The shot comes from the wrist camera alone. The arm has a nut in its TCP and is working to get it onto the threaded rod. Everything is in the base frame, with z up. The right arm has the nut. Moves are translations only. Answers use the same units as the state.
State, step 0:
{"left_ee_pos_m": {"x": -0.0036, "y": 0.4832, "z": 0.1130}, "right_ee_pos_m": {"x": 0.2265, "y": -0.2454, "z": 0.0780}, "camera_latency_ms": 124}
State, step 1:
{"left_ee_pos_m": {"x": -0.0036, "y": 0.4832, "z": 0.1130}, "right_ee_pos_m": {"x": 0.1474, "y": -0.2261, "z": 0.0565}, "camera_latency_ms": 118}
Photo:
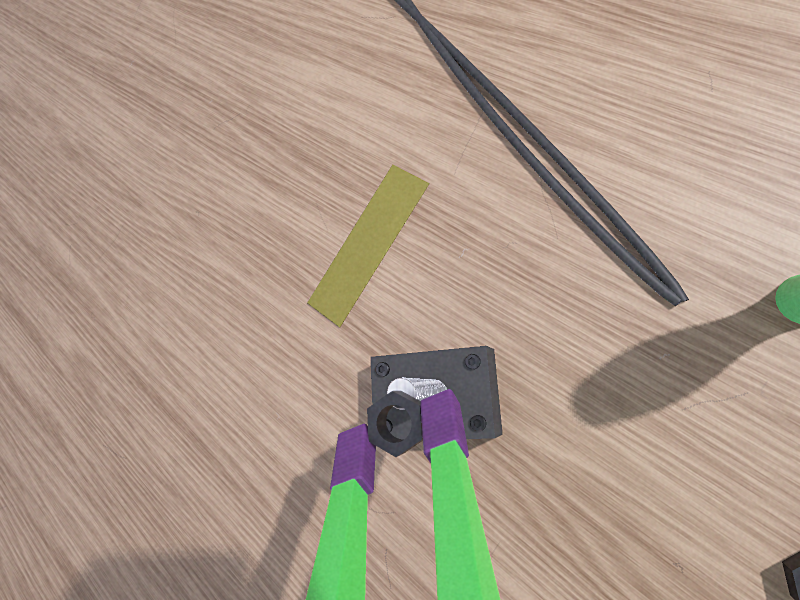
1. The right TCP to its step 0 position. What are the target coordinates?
{"x": 0.2265, "y": -0.2454, "z": 0.0780}
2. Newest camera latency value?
118 ms
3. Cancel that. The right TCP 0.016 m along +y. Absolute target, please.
{"x": 0.1474, "y": -0.2101, "z": 0.0565}
